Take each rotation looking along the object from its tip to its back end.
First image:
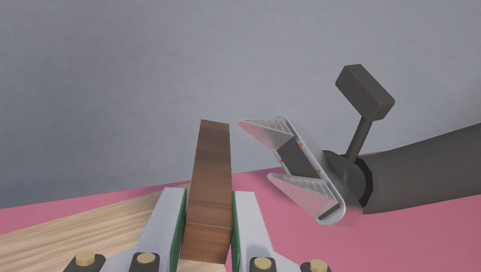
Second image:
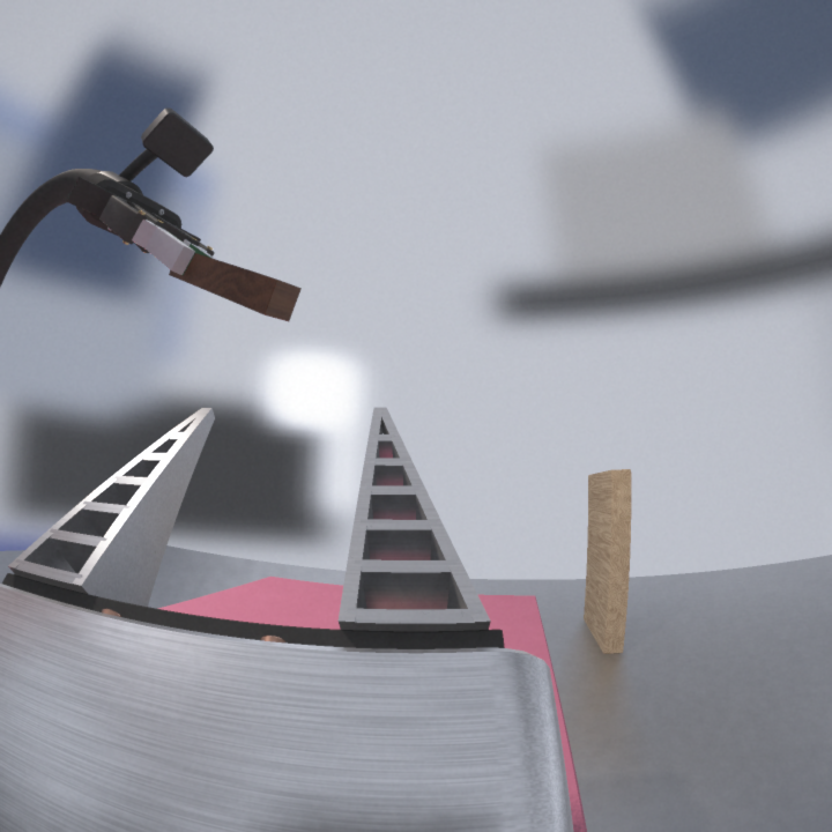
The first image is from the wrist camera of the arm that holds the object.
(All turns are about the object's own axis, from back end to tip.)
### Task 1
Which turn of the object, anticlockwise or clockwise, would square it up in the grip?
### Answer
Clockwise
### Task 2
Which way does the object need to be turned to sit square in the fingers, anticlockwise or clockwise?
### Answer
Clockwise
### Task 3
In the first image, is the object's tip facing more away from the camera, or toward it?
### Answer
Away
